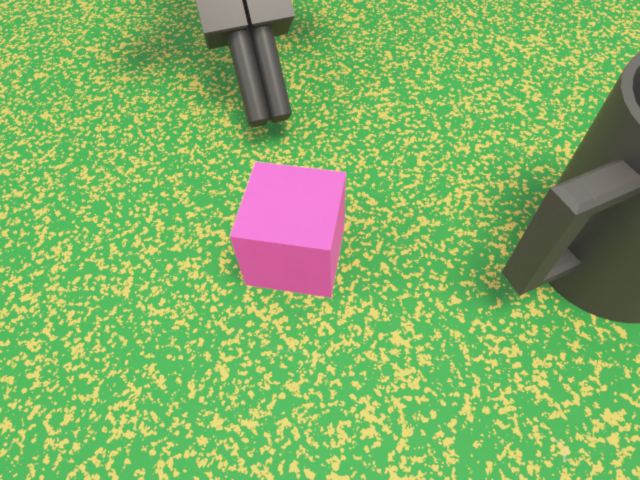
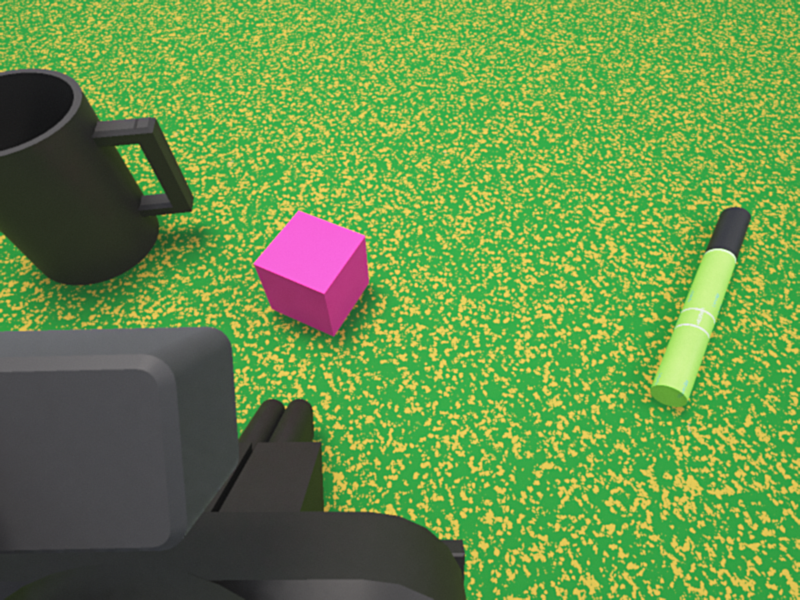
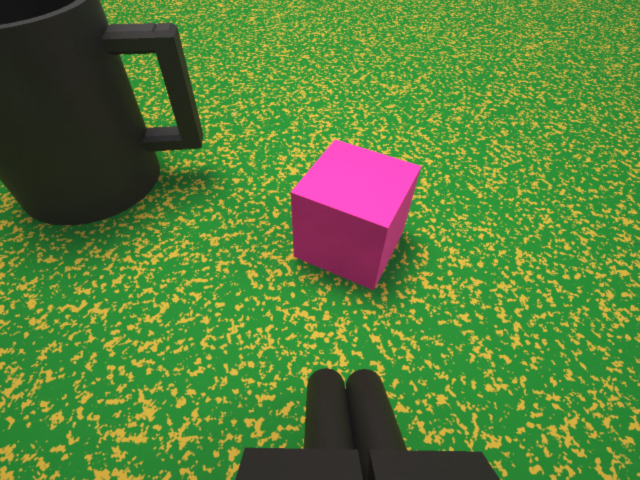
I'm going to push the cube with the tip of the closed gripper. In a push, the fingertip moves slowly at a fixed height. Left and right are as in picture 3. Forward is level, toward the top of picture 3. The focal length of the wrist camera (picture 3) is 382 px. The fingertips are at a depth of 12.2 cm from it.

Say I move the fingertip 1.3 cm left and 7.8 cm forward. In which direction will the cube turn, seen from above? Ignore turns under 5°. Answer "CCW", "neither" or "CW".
CW

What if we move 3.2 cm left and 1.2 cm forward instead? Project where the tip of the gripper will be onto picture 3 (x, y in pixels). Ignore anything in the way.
[248, 363]

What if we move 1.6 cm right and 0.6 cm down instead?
[391, 405]
